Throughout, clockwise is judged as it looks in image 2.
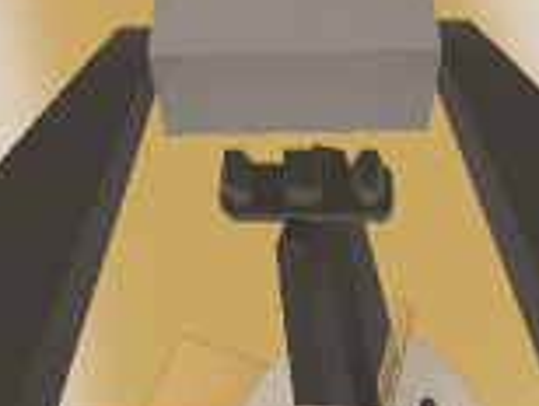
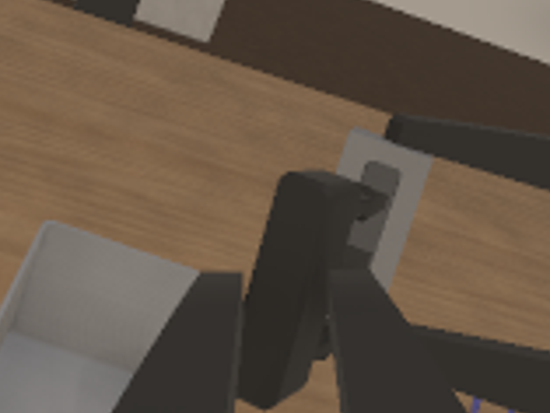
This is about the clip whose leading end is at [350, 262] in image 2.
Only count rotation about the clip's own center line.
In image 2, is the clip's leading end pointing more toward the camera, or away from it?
Away
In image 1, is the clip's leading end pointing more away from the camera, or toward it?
Toward
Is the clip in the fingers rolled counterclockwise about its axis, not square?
No
